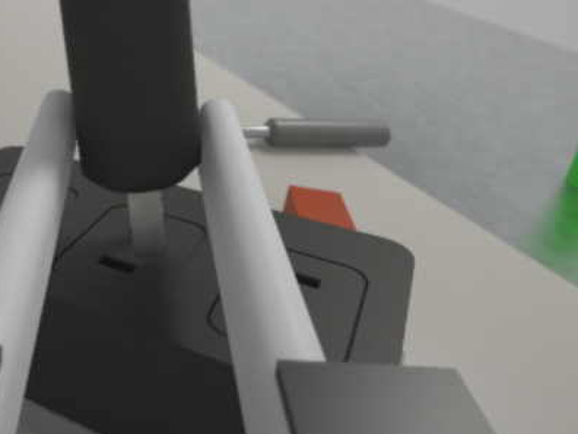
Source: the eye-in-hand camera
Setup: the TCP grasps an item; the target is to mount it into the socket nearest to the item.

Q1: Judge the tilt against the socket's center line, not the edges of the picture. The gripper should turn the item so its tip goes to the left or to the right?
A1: So the tip goes to the left.
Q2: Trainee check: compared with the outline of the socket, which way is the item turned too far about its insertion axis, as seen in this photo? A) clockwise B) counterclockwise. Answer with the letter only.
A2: B
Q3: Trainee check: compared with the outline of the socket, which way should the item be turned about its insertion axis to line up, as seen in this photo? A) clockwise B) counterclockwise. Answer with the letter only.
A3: A
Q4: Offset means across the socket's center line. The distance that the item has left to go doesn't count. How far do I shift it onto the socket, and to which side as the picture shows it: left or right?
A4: 3.7 mm to the left
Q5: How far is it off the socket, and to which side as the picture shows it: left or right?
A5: 3.7 mm to the right
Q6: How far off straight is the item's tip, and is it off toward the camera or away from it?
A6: 3°, toward the camera
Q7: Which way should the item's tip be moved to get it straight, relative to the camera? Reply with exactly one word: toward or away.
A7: away
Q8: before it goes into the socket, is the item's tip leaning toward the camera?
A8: yes
